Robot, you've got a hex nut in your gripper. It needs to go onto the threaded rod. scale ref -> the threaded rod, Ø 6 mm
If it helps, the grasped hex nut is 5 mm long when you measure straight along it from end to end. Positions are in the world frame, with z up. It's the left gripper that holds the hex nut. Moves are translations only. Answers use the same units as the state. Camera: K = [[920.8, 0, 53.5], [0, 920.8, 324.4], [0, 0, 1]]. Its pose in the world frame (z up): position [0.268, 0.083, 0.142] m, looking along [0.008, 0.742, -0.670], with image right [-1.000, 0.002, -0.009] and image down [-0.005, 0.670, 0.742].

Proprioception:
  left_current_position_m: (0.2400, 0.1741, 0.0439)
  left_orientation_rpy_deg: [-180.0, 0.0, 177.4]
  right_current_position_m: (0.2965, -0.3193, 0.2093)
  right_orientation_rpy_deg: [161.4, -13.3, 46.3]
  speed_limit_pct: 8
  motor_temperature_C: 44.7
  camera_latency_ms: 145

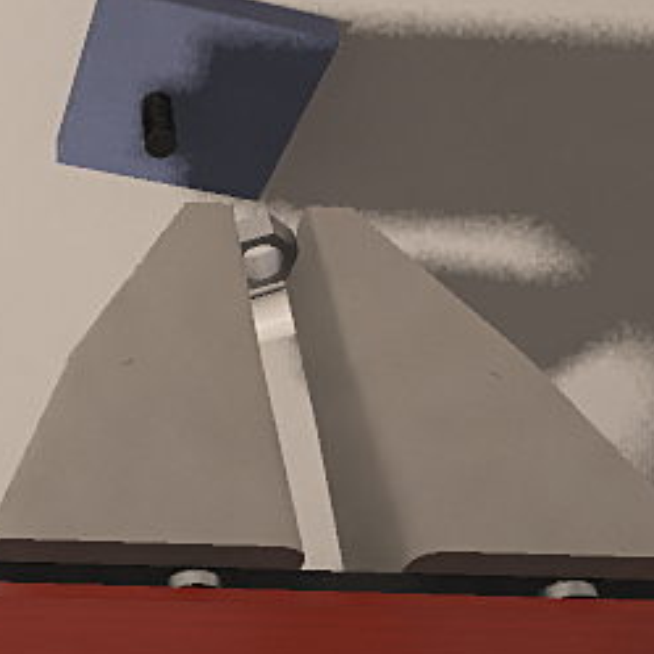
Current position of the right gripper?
(0.2965, -0.3193, 0.2093)
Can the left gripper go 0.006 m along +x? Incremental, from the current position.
(0.0060, 0.0000, 0.0000)
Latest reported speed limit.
8%
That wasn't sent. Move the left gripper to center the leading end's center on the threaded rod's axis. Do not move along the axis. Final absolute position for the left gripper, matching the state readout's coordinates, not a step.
(0.2508, 0.1818, 0.0439)
